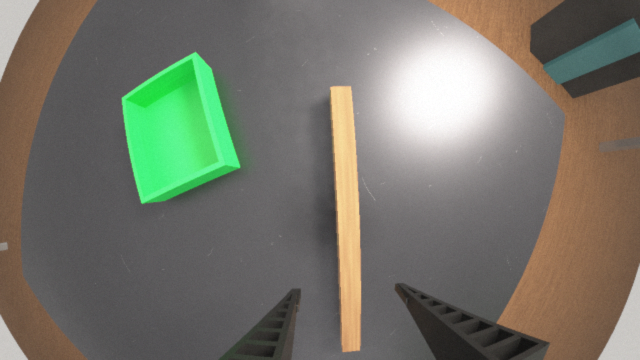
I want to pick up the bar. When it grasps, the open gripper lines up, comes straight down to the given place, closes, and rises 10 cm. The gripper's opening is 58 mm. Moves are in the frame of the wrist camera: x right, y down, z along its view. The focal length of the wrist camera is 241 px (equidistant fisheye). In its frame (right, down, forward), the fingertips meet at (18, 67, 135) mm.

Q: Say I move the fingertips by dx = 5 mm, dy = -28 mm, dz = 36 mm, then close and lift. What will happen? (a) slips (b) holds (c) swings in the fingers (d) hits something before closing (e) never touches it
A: e

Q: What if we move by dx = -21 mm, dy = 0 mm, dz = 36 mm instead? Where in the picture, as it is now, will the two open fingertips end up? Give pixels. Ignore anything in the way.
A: (277, 270) and (354, 268)

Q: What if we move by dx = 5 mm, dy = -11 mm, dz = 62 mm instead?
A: (311, 247) and (379, 244)

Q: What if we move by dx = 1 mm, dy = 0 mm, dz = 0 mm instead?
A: (302, 291) and (395, 286)
